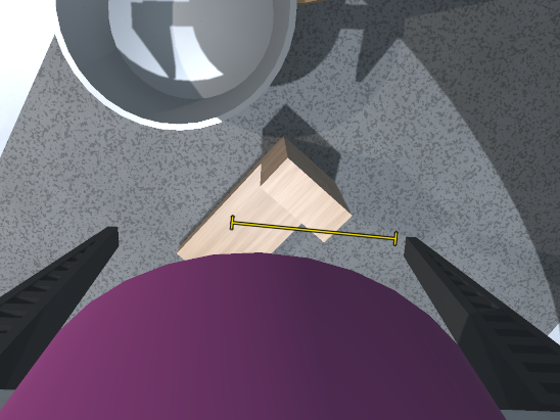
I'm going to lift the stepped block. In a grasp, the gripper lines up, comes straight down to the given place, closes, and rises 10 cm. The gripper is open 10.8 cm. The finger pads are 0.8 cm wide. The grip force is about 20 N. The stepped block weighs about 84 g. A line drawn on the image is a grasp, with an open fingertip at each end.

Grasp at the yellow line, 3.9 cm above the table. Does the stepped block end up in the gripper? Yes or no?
No
